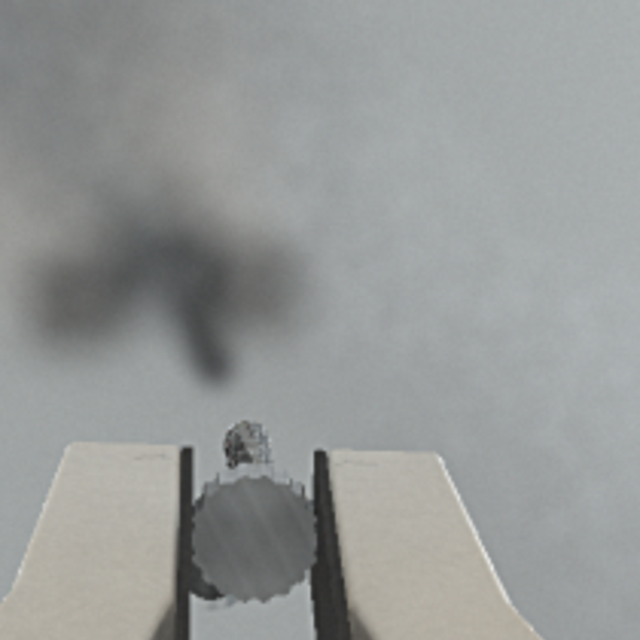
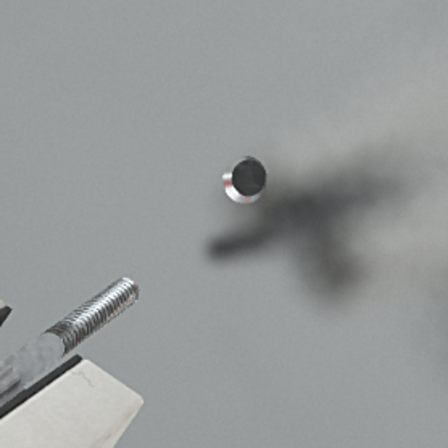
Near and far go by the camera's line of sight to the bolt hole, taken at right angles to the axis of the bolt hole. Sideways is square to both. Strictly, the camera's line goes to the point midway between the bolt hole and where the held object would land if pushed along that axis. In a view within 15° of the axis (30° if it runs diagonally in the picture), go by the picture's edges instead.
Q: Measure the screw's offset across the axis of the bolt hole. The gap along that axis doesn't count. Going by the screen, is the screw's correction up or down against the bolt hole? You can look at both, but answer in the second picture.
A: The correction is up on the screen.
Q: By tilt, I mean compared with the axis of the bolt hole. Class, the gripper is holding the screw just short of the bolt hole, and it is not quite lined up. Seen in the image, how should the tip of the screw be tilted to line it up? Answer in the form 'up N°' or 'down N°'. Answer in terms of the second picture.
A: down 10°
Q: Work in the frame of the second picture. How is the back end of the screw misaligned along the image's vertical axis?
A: Tilted down
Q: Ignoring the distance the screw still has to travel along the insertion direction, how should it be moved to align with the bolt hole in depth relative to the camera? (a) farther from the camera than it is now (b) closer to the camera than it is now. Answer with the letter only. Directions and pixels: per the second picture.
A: b
